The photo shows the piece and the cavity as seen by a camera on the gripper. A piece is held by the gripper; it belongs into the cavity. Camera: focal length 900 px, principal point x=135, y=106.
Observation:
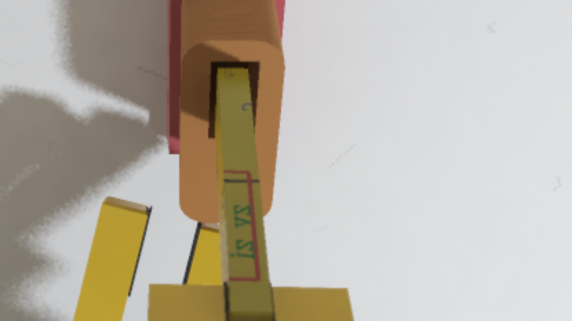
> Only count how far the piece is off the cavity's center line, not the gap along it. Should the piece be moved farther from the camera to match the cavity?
Yes
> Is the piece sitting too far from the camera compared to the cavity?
No
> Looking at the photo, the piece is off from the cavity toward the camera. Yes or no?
Yes
